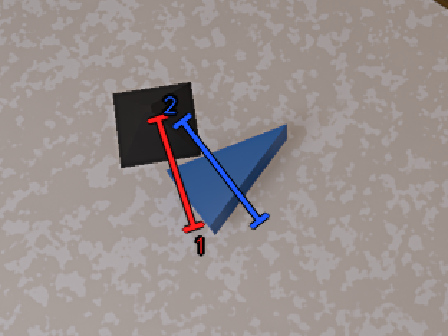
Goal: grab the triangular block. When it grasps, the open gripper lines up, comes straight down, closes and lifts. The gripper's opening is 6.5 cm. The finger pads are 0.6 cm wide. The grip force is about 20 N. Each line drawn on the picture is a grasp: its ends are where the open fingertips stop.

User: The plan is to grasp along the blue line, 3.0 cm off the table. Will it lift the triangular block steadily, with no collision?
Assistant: No.
